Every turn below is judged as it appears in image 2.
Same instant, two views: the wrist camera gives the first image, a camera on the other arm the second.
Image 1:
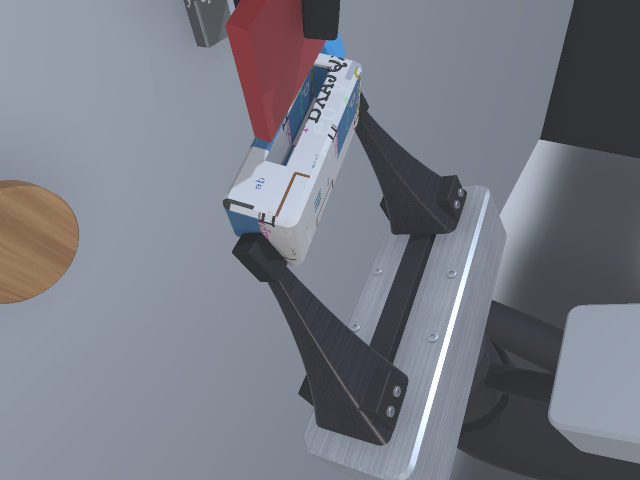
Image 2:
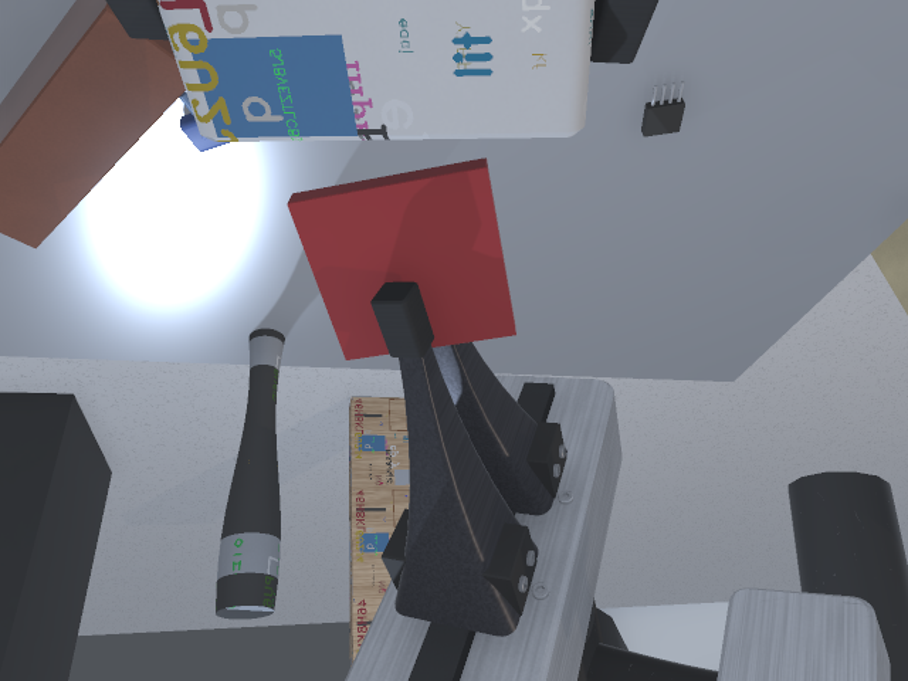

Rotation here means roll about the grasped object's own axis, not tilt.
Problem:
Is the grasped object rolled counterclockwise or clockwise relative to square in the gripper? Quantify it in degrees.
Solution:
Counterclockwise, 19 degrees
